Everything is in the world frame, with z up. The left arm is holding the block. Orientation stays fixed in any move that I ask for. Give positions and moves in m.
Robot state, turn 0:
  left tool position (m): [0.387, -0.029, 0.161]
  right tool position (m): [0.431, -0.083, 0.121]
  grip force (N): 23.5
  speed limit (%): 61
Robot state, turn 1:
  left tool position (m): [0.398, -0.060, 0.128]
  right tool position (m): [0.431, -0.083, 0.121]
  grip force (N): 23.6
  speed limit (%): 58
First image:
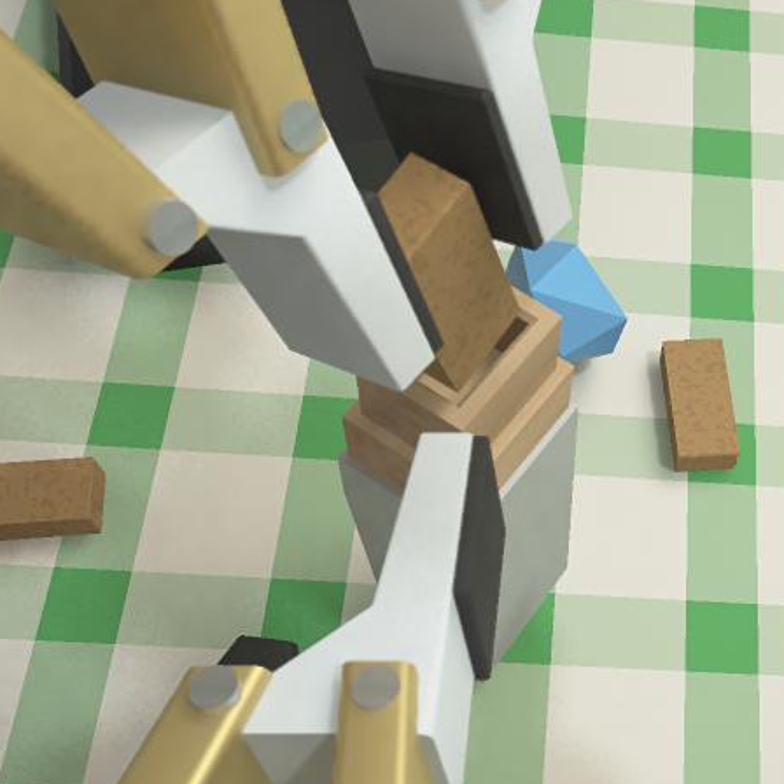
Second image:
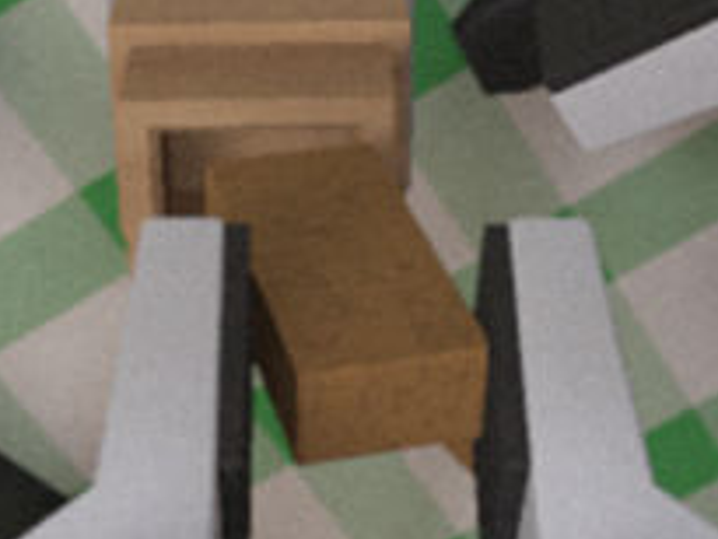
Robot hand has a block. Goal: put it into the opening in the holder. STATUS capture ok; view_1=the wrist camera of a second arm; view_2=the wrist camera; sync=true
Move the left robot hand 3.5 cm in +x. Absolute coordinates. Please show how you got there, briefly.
Now at [0.398, -0.060, 0.128]
Move by [0.035, 0.000, 0.000]
x: 0.398 + 0.035 = 0.433
y: -0.060 + 0.000 = -0.060
z: 0.128 + 0.000 = 0.128
Final answer: [0.433, -0.060, 0.128]
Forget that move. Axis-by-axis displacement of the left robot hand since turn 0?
[0.011, -0.031, -0.033]
